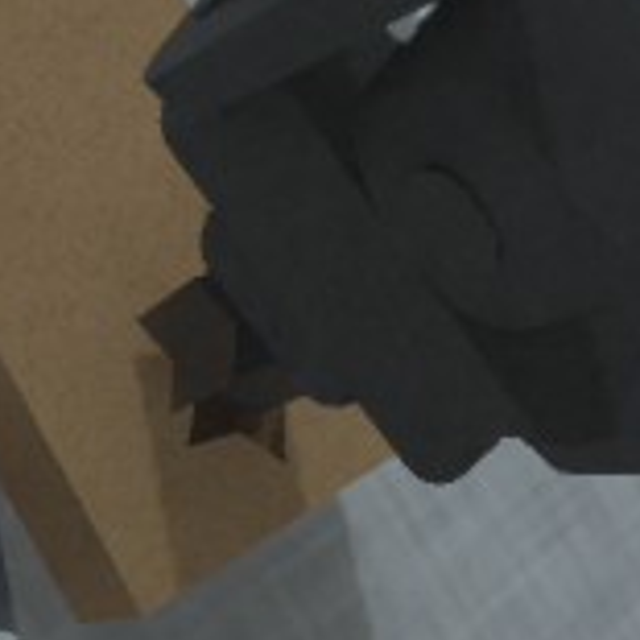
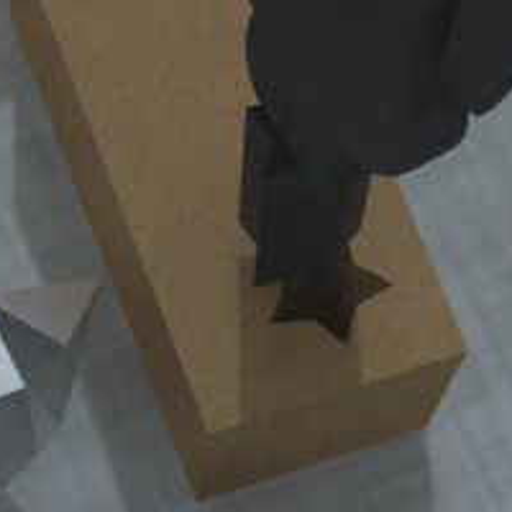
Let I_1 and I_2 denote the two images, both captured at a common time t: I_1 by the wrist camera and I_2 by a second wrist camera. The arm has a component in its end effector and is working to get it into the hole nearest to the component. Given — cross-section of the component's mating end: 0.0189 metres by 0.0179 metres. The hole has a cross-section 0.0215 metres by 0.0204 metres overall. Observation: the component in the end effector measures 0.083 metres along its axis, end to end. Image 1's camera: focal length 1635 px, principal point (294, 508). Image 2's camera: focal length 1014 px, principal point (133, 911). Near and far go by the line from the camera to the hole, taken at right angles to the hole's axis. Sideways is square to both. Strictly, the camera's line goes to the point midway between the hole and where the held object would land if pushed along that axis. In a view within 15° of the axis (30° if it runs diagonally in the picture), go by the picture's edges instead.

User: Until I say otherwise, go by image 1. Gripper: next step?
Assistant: Swing the component's rear end 3° down in the image and 4° away from the camera, pivoting on its tip. Turn it 9° clockwise, as seen from its rear end. Shift the component 5.1 mm down in the image and 3.6 mm away from the camera. Then push it straight in.
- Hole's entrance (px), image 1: (242, 381)
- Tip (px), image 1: (211, 347)
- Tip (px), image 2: (296, 247)
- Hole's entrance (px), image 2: (323, 284)
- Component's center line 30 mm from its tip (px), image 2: (322, 59)
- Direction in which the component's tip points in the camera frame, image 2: [0.05, 0.14, 0.99]
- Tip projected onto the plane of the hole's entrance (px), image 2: (293, 259)
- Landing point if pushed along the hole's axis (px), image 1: (201, 352)
